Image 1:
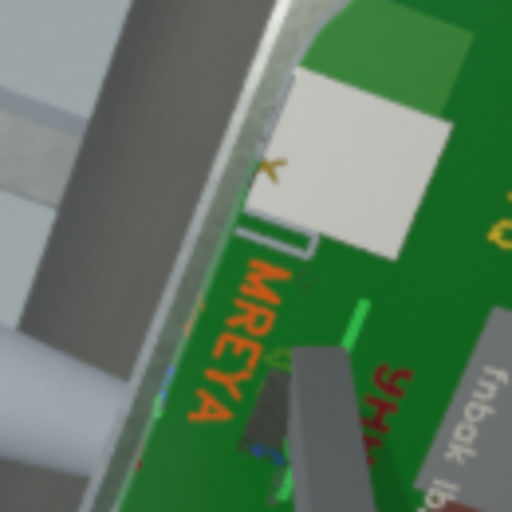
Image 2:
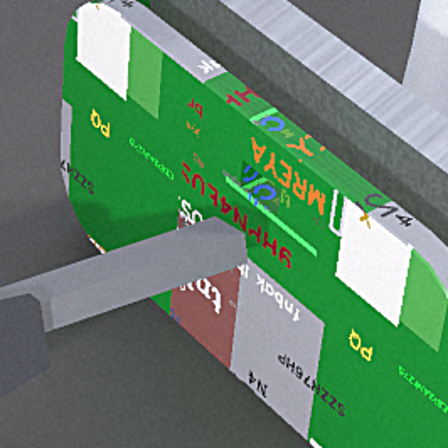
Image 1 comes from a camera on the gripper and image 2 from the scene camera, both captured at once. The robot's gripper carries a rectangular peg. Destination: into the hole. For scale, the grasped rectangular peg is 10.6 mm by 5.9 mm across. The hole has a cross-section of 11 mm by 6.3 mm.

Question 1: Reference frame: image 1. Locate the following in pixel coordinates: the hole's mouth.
(277,418)
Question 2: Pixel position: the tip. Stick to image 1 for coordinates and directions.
(317,390)
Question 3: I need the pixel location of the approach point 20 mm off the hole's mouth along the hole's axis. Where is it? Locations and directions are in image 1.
(294,481)
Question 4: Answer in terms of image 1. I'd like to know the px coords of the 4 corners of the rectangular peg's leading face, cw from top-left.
(292,346), (347,347), (341,434), (287,433)
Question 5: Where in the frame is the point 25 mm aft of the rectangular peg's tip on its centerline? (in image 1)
(332,509)
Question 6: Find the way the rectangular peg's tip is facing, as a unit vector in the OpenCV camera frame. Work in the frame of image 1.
[0.02, -0.44, 0.90]
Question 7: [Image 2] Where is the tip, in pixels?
(231,239)
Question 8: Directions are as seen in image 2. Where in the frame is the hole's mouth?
(259,187)
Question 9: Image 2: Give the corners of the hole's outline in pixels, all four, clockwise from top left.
(242,159), (280,190), (277,216), (239,185)
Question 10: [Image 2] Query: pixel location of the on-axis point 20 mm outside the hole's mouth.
(175,227)
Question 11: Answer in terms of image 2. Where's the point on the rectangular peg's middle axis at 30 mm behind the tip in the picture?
(85,288)
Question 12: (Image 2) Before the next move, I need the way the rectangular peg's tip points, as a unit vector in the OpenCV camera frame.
[0.90, -0.31, 0.30]
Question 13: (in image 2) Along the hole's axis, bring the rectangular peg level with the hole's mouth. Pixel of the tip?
(289,211)
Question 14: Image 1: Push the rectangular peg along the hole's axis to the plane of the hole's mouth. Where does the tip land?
(303,352)
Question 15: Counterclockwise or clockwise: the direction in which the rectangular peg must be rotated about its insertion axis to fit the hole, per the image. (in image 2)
clockwise
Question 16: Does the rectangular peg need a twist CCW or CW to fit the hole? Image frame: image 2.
It needs a 20° twist CW.
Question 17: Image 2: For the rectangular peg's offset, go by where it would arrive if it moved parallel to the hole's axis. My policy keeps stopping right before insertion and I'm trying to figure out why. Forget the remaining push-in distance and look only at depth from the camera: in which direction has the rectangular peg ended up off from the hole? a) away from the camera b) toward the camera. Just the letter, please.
b
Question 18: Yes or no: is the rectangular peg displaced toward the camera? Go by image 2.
Yes
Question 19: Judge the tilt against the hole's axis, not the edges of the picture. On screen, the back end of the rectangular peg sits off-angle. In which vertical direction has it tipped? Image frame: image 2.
Up
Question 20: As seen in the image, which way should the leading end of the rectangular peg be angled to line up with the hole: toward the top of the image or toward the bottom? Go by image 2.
top
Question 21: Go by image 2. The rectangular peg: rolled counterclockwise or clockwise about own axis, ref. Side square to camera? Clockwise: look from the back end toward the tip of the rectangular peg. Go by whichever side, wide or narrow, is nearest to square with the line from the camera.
Clockwise
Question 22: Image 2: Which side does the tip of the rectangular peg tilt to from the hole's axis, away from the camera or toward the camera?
Toward
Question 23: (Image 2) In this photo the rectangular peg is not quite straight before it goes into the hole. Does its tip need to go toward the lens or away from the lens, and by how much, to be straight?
Away from the lens, 6°
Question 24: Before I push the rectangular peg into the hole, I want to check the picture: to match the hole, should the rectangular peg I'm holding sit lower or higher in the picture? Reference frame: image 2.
higher
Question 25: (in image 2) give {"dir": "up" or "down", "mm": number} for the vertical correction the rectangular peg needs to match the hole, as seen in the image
{"dir": "up", "mm": 6}
